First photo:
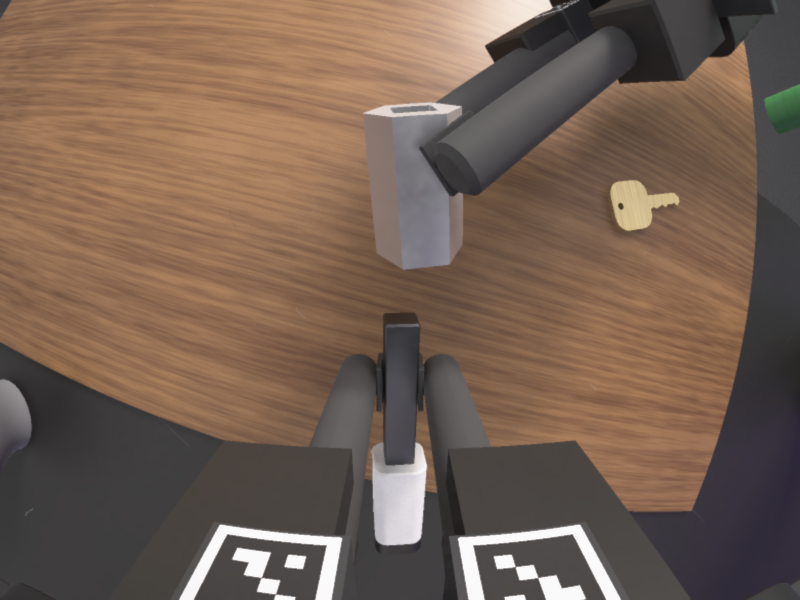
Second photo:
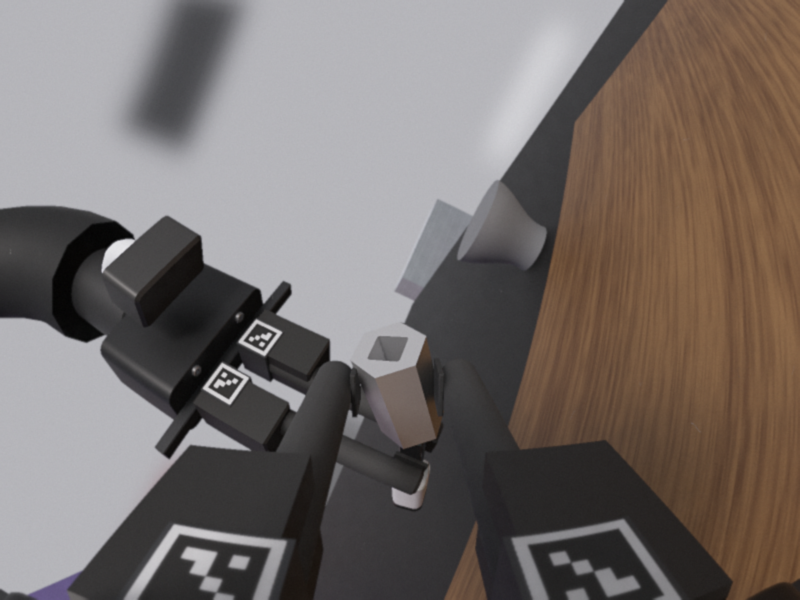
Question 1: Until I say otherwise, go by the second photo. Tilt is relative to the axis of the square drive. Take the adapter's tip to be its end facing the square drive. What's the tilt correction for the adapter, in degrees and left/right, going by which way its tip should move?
13° left

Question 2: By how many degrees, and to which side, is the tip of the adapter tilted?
13° to the right

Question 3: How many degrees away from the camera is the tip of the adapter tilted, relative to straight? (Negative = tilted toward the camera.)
-9°

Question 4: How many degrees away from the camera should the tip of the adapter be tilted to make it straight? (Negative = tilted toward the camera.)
9°

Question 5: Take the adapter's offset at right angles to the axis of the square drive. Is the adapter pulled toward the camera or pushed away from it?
pulled
